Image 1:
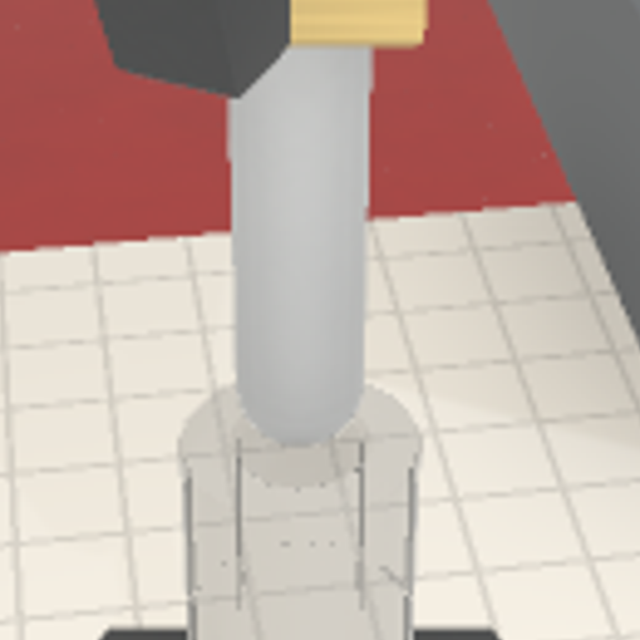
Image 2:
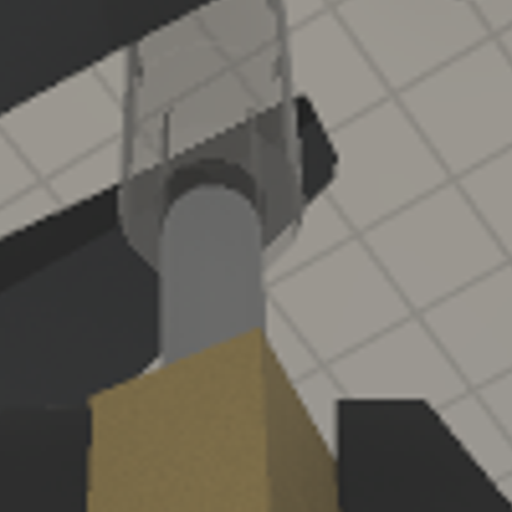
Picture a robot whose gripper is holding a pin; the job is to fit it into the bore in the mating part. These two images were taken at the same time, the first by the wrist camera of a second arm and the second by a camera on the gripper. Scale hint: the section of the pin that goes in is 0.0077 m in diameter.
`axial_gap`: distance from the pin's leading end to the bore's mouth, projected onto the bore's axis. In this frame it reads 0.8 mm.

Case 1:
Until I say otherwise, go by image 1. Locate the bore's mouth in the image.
(300, 441)

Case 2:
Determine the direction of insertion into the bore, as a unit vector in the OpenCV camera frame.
[0.00, 0.79, 0.61]

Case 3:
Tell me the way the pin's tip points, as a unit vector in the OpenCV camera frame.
[0.00, 0.79, 0.61]

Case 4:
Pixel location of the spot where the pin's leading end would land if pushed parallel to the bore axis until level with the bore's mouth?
(299, 441)

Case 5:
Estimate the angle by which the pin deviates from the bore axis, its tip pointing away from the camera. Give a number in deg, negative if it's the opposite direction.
0

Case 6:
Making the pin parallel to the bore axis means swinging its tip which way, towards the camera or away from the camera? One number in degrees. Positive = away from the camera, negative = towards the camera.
0

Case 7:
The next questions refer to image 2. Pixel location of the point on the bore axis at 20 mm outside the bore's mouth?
(214, 346)

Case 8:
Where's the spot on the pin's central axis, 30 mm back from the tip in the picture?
(215, 433)

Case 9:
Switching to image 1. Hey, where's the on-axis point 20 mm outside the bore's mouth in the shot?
(300, 158)

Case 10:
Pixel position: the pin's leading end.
(299, 431)

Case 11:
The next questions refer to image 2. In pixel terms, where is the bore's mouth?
(211, 206)

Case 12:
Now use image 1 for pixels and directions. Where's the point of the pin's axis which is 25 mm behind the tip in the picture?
(299, 65)

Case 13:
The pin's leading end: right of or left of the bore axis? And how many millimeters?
0.0 mm

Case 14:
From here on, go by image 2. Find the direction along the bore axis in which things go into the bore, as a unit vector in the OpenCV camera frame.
[-0.01, -0.48, 0.88]

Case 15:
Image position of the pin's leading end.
(211, 211)

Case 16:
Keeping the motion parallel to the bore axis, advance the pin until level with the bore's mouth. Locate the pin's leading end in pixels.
(211, 206)
